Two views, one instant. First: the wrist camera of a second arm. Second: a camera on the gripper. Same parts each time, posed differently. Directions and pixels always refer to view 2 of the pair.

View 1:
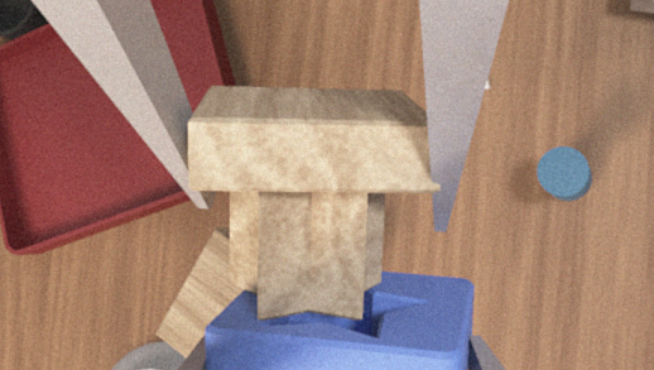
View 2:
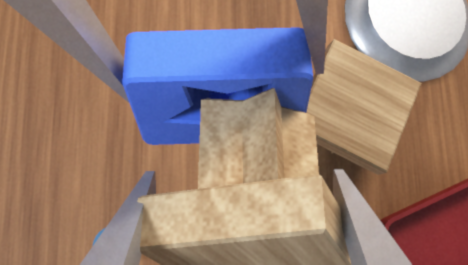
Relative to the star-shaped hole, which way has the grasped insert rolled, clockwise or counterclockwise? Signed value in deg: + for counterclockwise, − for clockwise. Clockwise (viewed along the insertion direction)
18
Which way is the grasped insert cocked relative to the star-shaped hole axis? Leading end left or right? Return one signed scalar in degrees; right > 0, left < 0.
1
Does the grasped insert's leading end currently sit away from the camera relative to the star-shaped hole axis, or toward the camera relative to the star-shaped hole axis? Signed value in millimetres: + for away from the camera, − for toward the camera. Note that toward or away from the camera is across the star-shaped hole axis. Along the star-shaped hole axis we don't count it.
0.7
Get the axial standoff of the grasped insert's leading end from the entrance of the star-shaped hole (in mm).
0.9 mm

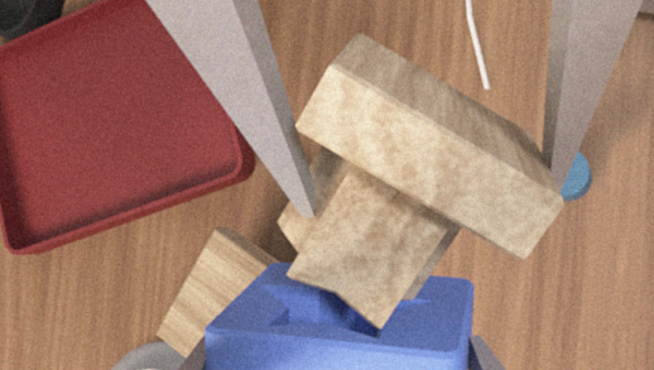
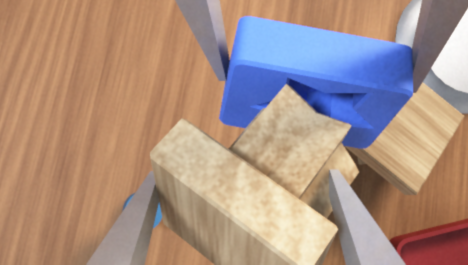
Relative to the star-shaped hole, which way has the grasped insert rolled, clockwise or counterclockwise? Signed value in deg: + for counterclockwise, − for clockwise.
7
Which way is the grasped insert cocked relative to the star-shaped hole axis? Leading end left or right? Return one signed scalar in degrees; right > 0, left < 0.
29
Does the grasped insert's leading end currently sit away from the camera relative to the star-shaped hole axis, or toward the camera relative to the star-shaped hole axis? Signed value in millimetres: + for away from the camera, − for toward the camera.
-3.9
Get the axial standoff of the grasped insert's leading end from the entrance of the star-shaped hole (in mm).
9.1 mm
